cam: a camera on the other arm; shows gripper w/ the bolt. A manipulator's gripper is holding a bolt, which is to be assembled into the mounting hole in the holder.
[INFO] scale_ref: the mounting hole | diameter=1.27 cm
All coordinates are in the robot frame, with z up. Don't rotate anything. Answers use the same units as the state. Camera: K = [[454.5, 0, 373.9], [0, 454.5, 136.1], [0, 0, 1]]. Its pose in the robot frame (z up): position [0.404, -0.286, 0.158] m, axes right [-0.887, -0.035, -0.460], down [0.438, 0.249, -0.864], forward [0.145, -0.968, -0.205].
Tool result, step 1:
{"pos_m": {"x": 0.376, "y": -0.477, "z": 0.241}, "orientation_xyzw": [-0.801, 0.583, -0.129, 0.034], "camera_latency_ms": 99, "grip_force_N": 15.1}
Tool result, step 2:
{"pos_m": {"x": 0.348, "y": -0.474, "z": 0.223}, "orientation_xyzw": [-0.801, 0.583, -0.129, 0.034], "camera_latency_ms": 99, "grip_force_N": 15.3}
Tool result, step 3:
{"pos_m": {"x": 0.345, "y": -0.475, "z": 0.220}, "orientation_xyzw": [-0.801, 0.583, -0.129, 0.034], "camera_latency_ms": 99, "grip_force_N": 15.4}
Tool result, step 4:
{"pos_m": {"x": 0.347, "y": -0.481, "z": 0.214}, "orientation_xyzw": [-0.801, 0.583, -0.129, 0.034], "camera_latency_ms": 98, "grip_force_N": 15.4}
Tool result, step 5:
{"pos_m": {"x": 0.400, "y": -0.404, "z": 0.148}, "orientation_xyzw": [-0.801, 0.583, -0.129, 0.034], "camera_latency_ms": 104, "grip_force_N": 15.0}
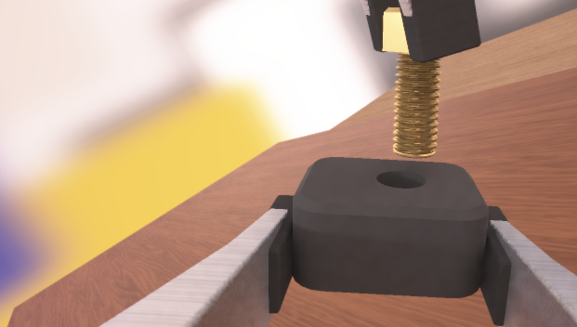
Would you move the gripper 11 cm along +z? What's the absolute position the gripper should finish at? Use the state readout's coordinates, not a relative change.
{"x": 0.400, "y": -0.404, "z": 0.258}
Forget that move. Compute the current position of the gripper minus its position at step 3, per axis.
{"x": 0.055, "y": 0.071, "z": -0.072}
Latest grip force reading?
15.0 N
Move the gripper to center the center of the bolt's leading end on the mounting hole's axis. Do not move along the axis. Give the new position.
{"x": 0.403, "y": -0.395, "z": 0.150}
